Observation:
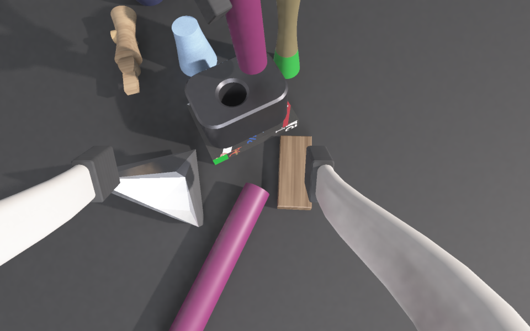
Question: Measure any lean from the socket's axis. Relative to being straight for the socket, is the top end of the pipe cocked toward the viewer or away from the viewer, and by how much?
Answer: Toward the viewer, 2°
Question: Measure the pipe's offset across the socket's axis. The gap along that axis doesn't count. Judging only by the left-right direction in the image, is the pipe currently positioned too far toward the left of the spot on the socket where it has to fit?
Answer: No
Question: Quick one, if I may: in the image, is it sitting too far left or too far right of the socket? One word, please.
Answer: right
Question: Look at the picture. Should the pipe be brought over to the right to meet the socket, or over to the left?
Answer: left
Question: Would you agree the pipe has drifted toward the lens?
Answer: No
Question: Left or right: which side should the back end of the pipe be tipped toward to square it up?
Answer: Right
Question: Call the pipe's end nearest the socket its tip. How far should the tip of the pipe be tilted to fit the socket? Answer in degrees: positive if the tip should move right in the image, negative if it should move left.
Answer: -2°
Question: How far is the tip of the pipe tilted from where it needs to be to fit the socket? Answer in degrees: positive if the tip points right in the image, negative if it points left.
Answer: +2°
